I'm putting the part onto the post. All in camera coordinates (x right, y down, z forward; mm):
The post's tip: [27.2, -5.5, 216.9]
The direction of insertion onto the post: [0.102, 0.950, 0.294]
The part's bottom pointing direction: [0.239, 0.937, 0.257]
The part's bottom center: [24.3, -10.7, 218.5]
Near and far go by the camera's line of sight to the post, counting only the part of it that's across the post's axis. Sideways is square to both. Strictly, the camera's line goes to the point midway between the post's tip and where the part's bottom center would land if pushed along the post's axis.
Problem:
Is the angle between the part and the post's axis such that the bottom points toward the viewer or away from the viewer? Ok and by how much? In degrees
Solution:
Toward, 1 degree
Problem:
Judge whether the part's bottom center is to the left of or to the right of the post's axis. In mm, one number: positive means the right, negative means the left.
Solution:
-2.7
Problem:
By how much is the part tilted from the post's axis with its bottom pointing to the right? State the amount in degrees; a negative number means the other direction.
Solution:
8
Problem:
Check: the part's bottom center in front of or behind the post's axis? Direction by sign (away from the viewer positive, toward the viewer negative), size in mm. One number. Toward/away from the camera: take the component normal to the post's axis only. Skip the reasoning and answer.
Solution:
2.8
